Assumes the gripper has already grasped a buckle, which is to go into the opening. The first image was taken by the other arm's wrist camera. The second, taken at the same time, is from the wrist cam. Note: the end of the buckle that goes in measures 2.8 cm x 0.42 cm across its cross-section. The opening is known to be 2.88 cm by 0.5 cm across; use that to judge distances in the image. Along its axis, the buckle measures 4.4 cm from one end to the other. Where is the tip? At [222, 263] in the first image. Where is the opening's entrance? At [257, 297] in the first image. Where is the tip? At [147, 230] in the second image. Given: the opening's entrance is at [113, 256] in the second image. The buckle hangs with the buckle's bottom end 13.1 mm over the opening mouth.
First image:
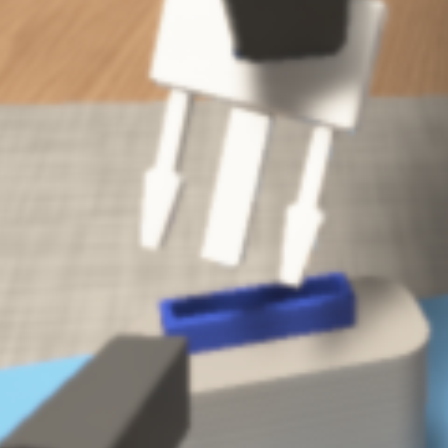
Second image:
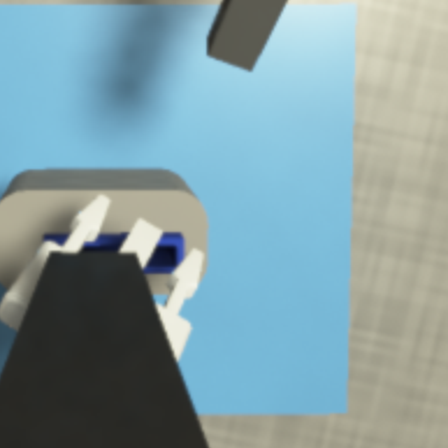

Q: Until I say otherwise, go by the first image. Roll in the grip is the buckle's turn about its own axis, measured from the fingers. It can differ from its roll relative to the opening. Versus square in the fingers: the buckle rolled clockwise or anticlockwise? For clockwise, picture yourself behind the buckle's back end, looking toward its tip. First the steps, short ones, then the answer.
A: Across its tip, its midline runs from [144, 242] to [300, 283]
Square in the fingers, that would run from [140, 248] to [300, 277]
So it's rolled about 24° clockwise
Final answer: clockwise

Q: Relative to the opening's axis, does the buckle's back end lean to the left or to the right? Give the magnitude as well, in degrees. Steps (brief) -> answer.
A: Tip at [222, 263]
30 mm back along its center line: [263, 69]
If it were straight, that would be at [208, 83]
The difference has a component of 56.9 px to the right
At about 6.97 px/mm, that's 56.9 / 6.97 = 8.2 mm
Its back end leans asin(8.2 / 30) = 16° that way, so its tip points to the left
Final answer: right, 16°

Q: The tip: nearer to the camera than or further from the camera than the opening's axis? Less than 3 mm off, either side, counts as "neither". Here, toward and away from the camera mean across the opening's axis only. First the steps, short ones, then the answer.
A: The first image: tip at [222, 263], opening at [257, 297]
The second image: tip at [147, 230], opening at [113, 256]
Let g be the gap along the axis, d the offset away from the first image's camera, and s the offset to the right in the first image
s ≈ -5.2 mm
In the first image it looks 5.6 mm out along the axis: 0.83 g + 0.56 d + 0.01 s = 5.6
In the second image it looks -4.2 mm out along the axis: 0.22 g + 0.93 d - 0.3 s = -4.2
Solving: g = 13.1 mm, d = -9.3 mm
Final answer: nearer

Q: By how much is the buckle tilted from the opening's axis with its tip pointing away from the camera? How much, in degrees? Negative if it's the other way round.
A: -22

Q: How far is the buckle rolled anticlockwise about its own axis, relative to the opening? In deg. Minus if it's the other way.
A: -28

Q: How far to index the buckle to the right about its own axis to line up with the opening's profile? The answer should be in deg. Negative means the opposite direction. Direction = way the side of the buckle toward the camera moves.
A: 28
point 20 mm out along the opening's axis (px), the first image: [251, 192]
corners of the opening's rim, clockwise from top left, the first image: [168, 302], [337, 276], [345, 291], [173, 319]
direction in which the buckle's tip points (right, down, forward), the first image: [-0.24, 0.95, 0.19]
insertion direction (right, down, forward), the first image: [-0.03, 0.81, 0.58]
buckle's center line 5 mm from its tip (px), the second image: [140, 242]
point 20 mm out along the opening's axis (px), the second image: [116, 277]
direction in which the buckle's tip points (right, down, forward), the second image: [0.32, -0.40, 0.86]
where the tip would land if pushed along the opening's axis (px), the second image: [143, 219]
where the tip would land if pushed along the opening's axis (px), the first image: [227, 332]

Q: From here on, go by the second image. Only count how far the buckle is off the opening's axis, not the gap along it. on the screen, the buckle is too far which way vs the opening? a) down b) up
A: b

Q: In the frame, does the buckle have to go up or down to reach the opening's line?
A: It has to go down in the frame.
